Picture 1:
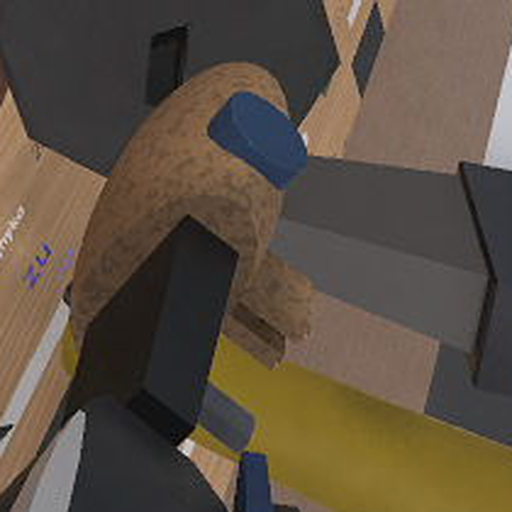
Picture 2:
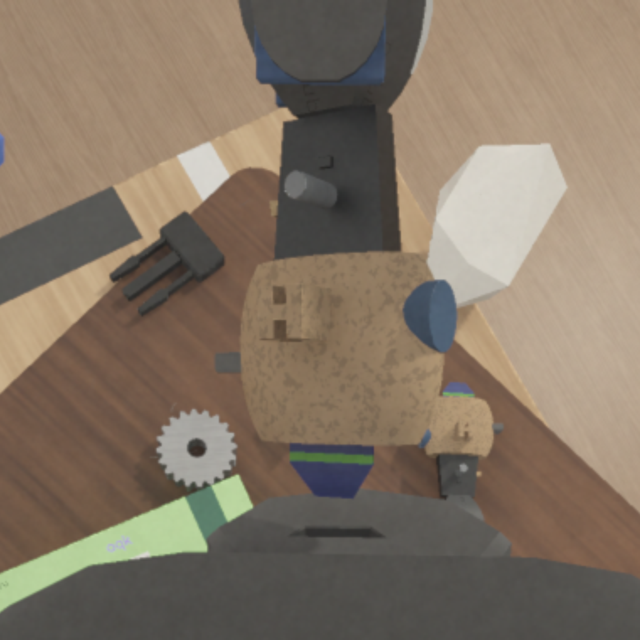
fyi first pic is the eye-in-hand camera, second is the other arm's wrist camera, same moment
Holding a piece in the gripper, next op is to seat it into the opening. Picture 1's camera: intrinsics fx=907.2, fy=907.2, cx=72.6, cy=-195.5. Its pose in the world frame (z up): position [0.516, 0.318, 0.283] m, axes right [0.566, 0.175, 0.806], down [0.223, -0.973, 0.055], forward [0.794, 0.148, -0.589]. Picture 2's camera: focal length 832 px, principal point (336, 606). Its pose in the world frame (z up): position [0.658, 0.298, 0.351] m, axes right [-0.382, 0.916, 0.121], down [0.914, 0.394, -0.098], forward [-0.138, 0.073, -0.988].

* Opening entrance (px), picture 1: (166, 72)
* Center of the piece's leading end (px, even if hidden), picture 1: (207, 106)
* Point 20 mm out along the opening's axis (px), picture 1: (166, 162)
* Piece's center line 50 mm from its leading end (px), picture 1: (118, 453)
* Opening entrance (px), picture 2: (337, 531)
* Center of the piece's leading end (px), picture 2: (337, 496)
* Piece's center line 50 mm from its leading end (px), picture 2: (336, 122)
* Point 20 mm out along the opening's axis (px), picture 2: (338, 404)
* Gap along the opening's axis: 7.3 mm
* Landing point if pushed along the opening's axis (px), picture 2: (336, 543)
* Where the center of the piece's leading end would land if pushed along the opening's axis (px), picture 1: (204, 76)
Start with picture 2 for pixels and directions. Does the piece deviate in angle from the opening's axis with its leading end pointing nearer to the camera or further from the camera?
Nearer
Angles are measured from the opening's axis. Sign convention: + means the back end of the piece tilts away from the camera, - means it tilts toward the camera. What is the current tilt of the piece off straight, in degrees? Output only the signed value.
+10
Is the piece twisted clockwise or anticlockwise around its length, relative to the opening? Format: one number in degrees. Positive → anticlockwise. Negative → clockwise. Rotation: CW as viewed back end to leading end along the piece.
-29
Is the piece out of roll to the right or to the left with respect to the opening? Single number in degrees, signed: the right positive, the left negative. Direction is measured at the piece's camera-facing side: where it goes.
-29
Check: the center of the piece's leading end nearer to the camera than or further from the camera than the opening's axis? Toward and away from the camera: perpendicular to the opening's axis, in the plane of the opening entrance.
Nearer
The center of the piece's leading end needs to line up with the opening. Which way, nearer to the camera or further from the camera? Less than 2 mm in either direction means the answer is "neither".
Further
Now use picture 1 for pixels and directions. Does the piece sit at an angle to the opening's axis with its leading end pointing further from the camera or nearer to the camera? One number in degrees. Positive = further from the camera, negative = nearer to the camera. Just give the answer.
1
